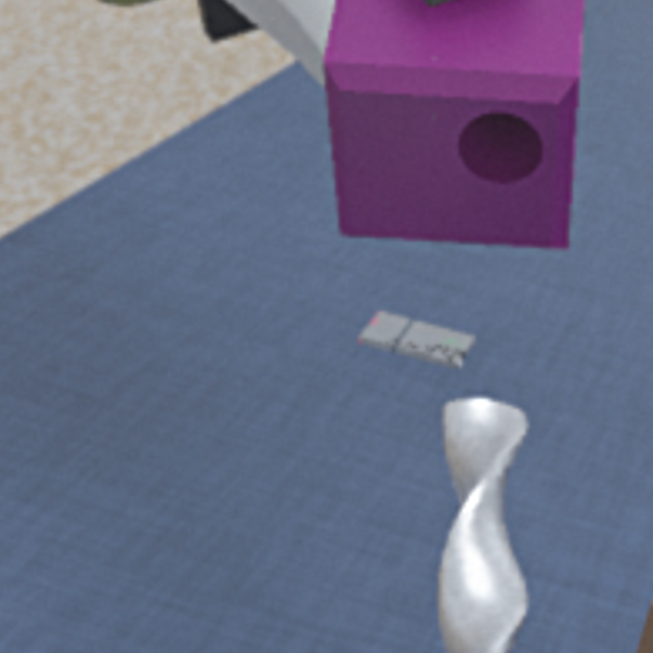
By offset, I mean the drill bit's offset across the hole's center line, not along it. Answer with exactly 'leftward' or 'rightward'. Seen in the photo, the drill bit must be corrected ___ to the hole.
leftward

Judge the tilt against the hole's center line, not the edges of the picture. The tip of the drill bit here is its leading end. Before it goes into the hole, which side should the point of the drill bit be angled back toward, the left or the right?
It should be angled back toward the right.

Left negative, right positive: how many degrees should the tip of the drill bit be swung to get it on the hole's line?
4°

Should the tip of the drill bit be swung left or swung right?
It should be swung right.

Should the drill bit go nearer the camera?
No
